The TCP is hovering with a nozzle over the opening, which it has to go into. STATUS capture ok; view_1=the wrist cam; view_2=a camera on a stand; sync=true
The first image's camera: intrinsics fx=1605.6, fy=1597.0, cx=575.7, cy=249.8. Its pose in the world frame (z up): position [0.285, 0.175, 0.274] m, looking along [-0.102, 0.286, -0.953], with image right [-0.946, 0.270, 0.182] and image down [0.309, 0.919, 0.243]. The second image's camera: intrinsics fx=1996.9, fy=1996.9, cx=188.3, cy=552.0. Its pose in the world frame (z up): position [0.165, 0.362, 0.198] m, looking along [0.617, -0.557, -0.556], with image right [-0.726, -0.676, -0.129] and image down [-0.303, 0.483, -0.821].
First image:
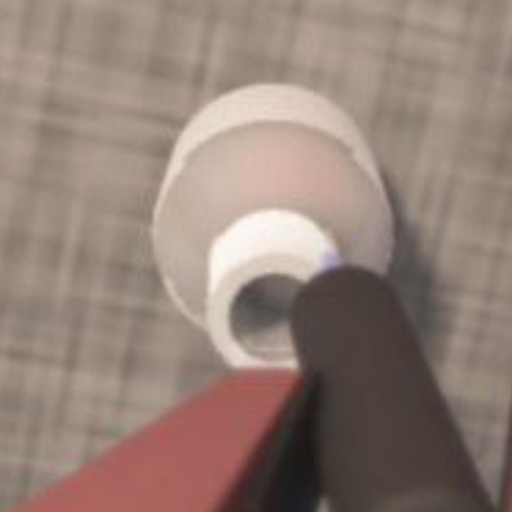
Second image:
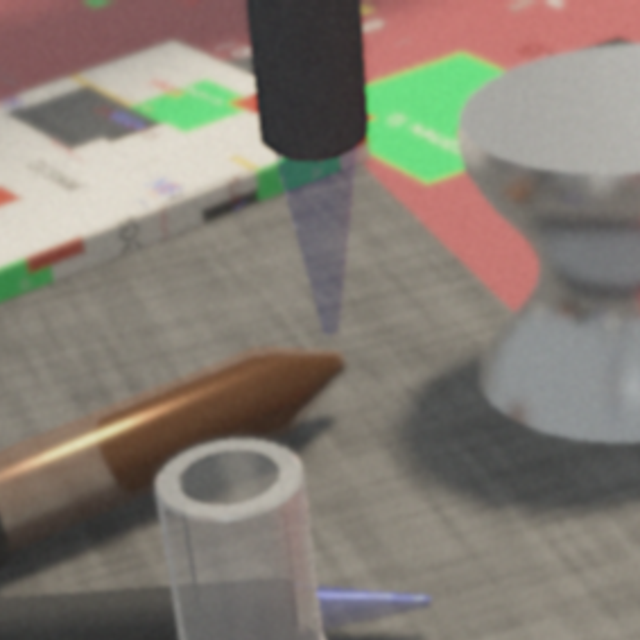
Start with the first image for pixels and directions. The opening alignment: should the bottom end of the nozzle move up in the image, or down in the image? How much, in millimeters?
down, 12 mm
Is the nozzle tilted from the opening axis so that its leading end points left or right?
left
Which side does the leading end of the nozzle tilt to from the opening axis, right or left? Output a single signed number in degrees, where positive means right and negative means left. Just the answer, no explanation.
-2.9
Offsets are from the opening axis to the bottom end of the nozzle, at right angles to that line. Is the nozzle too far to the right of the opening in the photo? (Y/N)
Y
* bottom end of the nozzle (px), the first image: (326, 258)
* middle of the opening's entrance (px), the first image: (275, 318)
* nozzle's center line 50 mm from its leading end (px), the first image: (376, 411)
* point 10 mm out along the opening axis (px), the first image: (276, 342)
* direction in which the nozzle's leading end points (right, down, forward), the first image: [-0.23, -0.25, 0.94]
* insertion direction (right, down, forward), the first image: [-0.18, -0.24, 0.95]
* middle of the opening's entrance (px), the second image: (228, 476)
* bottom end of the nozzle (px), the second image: (330, 331)
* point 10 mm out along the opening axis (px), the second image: (218, 399)
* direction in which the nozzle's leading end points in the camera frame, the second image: [0.11, 0.79, 0.60]
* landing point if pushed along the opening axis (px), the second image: (344, 460)
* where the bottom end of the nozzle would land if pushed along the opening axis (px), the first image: (321, 225)
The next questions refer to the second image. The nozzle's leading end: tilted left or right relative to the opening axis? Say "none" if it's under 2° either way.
none
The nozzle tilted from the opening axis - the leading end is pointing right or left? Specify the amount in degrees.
left, 0.8°
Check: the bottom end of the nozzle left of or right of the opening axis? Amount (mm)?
right, 13 mm
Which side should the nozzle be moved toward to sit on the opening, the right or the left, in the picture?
left
